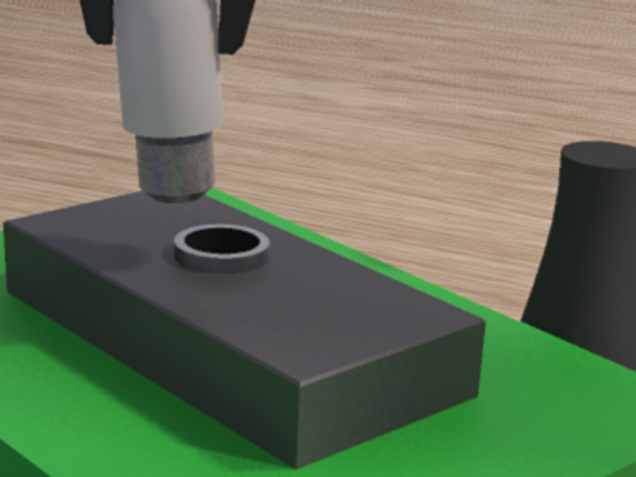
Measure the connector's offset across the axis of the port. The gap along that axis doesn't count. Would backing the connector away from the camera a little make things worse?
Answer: No

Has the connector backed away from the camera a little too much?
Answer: No

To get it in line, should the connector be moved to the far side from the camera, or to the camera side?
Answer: To the far side from the camera, 3.4 mm.

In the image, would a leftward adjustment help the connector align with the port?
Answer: No

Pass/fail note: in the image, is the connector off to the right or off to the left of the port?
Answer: Off to the left

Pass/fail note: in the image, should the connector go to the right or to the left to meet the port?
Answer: To the right

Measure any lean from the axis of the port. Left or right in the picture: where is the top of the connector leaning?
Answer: Left

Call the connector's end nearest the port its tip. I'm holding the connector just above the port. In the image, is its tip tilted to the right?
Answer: Yes
